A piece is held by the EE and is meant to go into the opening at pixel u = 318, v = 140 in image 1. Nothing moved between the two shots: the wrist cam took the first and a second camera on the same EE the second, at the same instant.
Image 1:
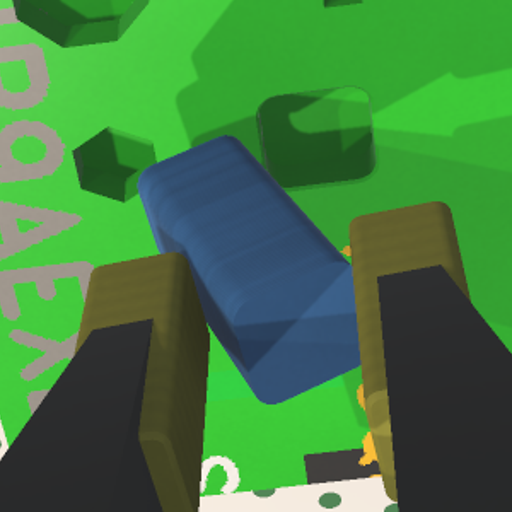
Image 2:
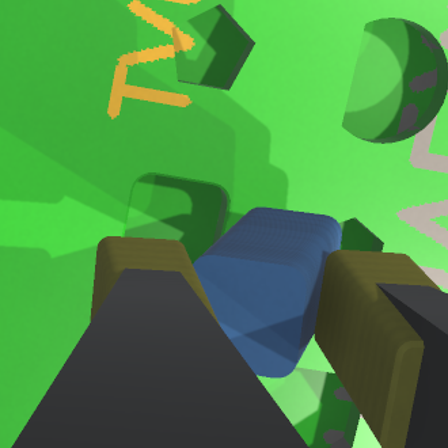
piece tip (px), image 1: [200, 198]
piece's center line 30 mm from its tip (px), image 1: [302, 330]
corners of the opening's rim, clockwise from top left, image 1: [256, 100], [369, 86], [378, 178], [269, 191]
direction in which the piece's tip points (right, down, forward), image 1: [-0.35, -0.40, 0.85]
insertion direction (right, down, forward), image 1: [-0.02, -0.55, 0.84]
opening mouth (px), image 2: [174, 227]
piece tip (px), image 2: [288, 259]
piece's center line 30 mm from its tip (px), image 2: [244, 315]
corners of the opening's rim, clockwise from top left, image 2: [136, 172], [231, 188], [211, 281], [118, 265]
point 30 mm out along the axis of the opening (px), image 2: [204, 272]
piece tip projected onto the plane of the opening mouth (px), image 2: [274, 245]
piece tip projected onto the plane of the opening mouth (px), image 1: [199, 153]

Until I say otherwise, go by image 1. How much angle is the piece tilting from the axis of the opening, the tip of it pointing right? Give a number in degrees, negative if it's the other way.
-20

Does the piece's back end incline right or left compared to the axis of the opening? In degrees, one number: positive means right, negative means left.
20

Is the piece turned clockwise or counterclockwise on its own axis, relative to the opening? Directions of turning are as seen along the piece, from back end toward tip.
counterclockwise

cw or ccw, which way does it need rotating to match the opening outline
cw

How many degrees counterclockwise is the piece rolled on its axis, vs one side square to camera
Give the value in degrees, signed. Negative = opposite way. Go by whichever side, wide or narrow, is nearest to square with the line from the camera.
-17

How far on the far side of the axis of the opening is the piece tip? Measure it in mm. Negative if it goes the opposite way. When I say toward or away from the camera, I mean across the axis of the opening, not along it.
1

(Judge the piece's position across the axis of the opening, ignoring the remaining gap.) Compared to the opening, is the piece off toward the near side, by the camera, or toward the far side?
Toward the far side, 1 mm.

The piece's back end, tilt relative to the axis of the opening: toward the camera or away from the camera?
toward

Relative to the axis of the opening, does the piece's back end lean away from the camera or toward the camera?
toward

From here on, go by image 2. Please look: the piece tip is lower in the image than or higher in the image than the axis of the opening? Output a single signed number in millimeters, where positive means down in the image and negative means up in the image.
3

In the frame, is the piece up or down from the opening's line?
It's down from the line in the frame.

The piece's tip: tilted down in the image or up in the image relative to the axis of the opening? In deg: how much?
up, 1 degree
